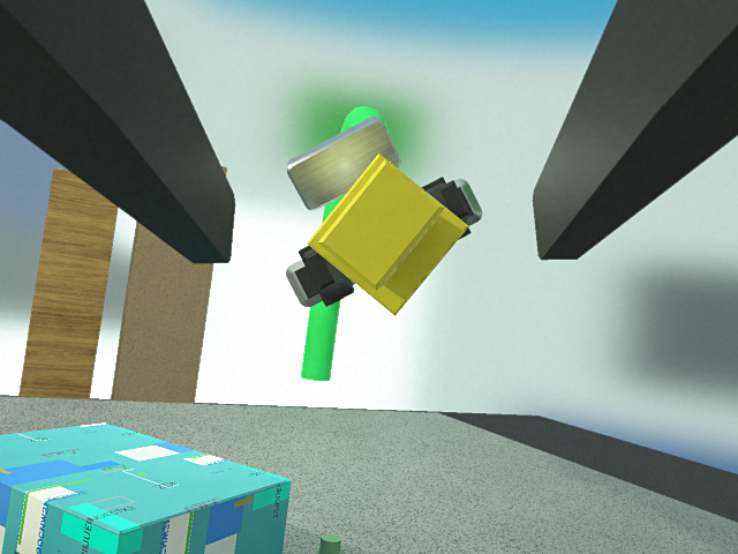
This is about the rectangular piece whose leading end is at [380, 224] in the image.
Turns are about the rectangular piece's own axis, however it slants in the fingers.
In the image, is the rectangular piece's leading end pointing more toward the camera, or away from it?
toward

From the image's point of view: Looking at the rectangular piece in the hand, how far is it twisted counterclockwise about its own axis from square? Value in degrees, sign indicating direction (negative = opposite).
+24
